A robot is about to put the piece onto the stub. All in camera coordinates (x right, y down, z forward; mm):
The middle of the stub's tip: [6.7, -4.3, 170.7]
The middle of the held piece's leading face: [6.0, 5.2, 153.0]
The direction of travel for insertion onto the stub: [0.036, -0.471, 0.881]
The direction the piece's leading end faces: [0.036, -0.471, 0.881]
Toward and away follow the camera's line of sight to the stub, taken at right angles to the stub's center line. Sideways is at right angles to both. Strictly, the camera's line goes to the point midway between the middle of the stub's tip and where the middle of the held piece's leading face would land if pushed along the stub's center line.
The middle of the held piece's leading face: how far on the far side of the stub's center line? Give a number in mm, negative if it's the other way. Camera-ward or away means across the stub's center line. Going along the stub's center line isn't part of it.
0

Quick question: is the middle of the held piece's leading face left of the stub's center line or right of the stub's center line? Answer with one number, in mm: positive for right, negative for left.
0

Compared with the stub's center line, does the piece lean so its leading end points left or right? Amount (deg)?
0°
